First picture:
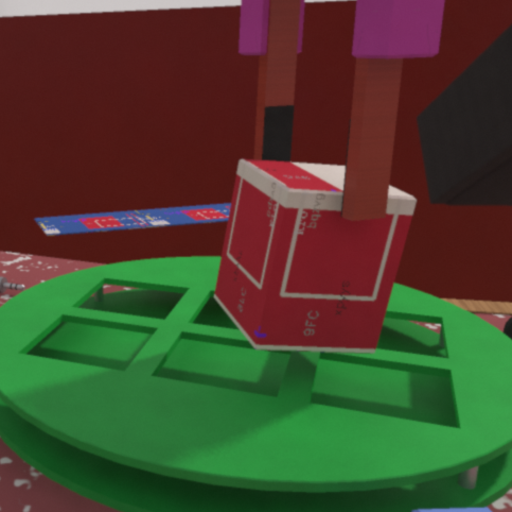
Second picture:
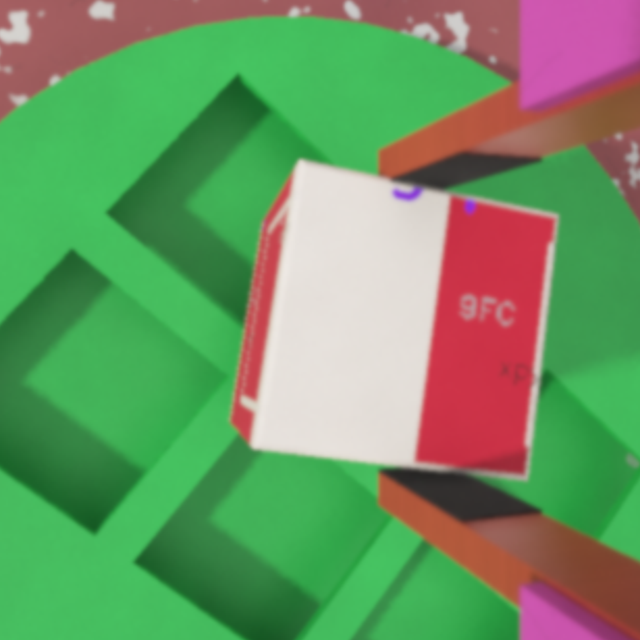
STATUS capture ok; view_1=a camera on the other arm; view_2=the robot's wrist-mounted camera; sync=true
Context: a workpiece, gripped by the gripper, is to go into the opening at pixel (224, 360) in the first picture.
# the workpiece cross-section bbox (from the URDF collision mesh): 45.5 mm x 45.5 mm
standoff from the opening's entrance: 14.3 mm
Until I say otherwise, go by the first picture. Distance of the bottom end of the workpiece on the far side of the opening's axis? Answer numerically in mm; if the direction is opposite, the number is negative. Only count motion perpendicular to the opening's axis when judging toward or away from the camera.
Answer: 7.3
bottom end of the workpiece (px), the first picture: [288, 325]
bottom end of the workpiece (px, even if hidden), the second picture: [343, 335]
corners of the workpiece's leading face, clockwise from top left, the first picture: [216, 300], [316, 304], [370, 354], [256, 349]
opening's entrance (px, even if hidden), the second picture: [412, 356]
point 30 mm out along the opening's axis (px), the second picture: [463, 366]
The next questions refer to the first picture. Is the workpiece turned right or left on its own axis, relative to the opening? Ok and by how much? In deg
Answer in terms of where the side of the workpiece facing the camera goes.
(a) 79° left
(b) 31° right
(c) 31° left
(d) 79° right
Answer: b
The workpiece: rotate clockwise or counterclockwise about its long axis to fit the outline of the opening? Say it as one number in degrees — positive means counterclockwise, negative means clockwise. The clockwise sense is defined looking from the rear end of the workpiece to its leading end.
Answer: -31
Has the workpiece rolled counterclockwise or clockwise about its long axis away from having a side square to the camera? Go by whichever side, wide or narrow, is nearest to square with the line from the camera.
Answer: counterclockwise
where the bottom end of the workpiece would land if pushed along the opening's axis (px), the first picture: [286, 359]
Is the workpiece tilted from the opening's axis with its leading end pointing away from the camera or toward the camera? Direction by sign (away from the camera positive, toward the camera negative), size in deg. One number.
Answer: 1
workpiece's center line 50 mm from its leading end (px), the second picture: [401, 326]
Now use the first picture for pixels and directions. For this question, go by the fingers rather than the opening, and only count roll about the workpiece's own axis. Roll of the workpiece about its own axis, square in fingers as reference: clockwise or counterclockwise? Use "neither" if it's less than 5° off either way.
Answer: clockwise
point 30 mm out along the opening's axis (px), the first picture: [227, 289]
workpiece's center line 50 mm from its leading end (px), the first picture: [316, 201]
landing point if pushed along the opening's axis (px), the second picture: [326, 332]
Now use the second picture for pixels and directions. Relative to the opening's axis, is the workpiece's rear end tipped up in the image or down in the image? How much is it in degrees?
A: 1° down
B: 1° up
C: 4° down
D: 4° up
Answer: D
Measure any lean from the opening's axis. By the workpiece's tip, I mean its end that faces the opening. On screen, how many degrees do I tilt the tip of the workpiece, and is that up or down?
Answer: 4°, up
